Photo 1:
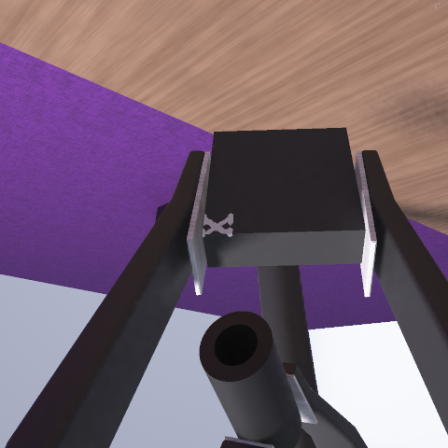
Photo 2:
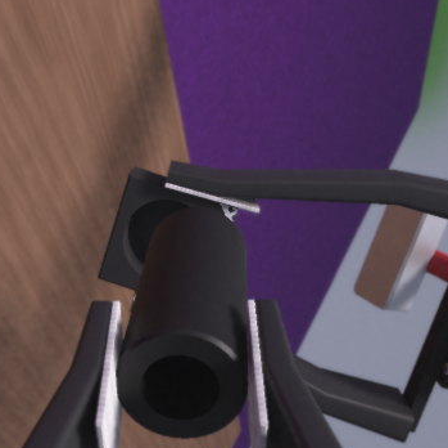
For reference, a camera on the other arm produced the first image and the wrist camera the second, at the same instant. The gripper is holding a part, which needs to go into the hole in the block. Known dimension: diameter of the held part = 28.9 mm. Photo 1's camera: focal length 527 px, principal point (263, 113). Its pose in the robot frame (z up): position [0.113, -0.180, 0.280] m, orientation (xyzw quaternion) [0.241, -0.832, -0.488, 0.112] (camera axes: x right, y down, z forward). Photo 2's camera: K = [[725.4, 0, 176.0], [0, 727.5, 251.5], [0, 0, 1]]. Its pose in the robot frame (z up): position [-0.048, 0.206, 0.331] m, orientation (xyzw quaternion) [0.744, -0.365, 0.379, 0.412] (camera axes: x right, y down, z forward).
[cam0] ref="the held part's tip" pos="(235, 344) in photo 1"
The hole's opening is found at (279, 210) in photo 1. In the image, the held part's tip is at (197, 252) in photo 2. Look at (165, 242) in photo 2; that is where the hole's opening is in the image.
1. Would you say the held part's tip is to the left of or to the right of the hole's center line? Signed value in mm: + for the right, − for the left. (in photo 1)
-19

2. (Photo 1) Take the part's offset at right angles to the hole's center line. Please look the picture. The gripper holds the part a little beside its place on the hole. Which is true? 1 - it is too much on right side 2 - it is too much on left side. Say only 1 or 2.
2

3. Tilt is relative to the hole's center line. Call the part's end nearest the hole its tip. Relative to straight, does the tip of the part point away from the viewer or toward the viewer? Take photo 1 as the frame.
away

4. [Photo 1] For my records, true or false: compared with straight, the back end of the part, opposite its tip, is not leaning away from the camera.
True

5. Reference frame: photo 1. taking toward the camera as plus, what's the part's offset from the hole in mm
+10 mm

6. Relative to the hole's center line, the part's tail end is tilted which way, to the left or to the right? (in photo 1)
right

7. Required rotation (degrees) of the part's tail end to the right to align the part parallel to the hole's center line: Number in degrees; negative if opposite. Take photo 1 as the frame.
-9
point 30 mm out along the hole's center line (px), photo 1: (281, 266)
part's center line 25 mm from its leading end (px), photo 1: (250, 379)
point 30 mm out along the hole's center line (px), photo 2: (156, 264)
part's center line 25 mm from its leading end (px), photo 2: (192, 293)
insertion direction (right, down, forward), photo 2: [0.09, -0.27, 0.96]
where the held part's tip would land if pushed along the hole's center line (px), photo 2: (208, 207)
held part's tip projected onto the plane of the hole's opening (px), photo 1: (220, 239)
